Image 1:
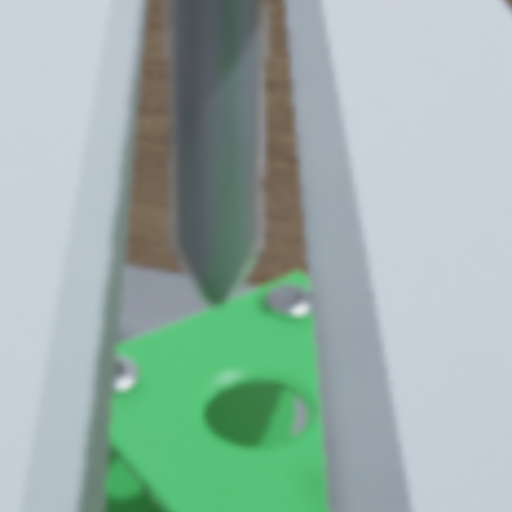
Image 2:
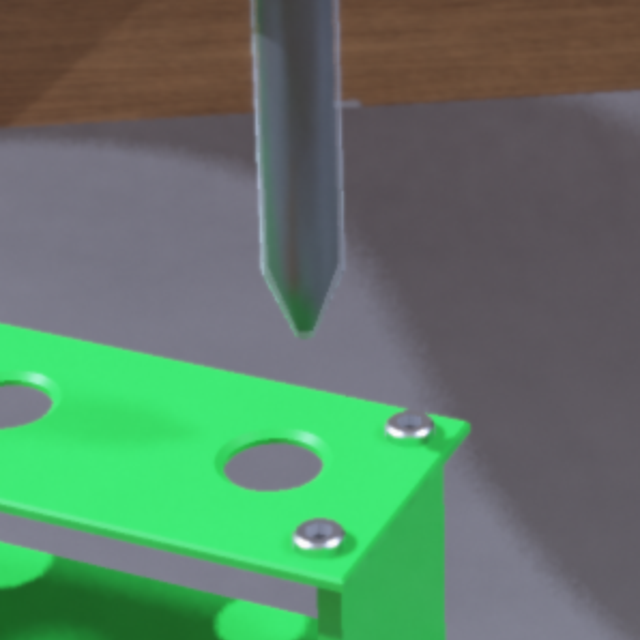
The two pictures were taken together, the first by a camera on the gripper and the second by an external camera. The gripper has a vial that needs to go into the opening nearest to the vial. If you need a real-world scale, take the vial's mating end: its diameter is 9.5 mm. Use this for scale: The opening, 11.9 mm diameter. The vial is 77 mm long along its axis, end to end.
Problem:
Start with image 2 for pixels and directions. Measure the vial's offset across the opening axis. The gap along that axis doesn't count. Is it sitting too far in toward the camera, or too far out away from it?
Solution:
Too far out away from it
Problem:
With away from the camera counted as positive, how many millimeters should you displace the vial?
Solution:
-1.4 mm
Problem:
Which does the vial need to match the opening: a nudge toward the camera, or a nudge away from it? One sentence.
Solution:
It needs a nudge toward the camera.
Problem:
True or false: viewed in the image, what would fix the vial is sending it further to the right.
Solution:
False
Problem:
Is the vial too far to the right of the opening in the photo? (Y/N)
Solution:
Y
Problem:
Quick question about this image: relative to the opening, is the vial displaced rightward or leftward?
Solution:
It's displaced rightward.
